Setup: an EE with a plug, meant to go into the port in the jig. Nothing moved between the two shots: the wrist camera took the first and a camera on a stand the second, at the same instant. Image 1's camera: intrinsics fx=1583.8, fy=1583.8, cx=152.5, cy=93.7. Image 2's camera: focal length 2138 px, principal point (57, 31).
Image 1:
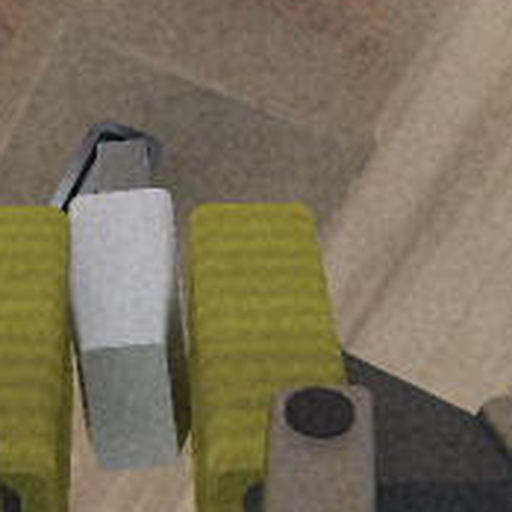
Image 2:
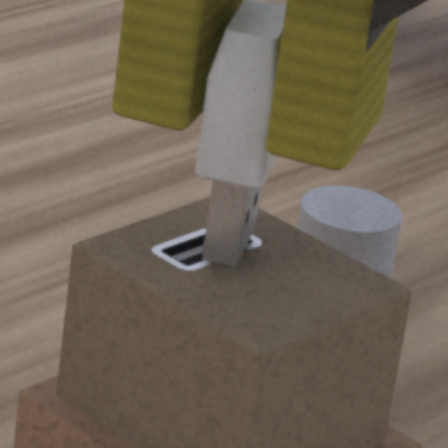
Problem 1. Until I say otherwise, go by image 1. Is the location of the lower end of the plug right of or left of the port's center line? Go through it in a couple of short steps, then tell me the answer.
Leading end at (128, 194), port at (99, 191)
Gap along the axis ≈ 1.0 mm
Pushed straight in, it lands at (128, 189)
Its miss has a component of 28.5 px right
Scale that way ≈ 10.59 px/mm
Offset = 28.5 / 10.59 = 2.7 mm
So: Right
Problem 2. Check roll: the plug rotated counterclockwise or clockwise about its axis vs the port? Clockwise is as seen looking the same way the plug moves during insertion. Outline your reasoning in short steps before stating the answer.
Across its leading end, its midline runs from (104, 197) to (152, 192)
Matched to the port, that would run from (106, 186) to (149, 203)
So it's rolled about 31° counterclockwise
So: Counterclockwise
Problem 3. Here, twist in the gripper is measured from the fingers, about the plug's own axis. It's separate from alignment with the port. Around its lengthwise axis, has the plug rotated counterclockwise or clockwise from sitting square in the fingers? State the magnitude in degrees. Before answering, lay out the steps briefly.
Across its leading end, its midline runs from (104, 197) to (152, 192)
Square in the fingers, that would run from (104, 195) to (152, 194)
So it's rolled about 6° counterclockwise
So: 6° counterclockwise
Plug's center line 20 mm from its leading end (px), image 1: (129, 321)
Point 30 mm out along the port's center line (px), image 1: (95, 392)
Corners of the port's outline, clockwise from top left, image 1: (102, 128), (152, 148), (96, 251), (48, 232)
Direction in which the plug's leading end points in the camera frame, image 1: [-0.02, -0.47, 0.88]
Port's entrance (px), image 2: (207, 246)
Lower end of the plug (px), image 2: (228, 244)
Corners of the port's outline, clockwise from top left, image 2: (158, 250), (226, 226), (254, 242), (187, 267)
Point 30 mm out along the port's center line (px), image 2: (237, 30)
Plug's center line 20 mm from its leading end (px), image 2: (248, 102)
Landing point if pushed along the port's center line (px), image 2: (227, 251)
